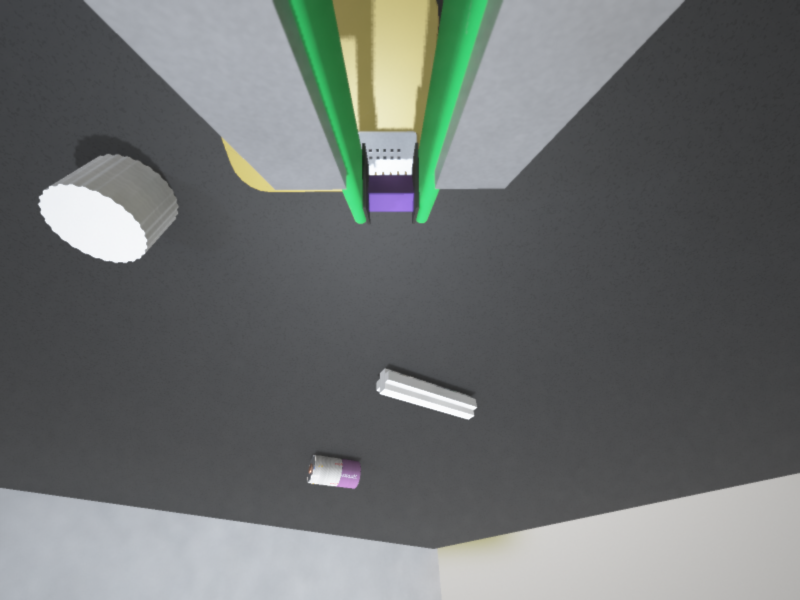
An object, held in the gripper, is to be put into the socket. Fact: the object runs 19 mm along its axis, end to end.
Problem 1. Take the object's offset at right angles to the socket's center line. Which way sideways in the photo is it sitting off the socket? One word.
right
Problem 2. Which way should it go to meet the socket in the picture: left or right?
Left
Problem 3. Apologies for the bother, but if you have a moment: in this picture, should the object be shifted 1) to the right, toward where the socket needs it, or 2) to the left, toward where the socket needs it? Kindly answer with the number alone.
2
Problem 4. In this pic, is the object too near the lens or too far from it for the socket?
Too far
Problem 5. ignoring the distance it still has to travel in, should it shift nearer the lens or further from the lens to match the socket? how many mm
nearer the lens, 3.3 mm
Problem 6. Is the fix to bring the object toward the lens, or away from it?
Toward the lens, 3.3 mm.
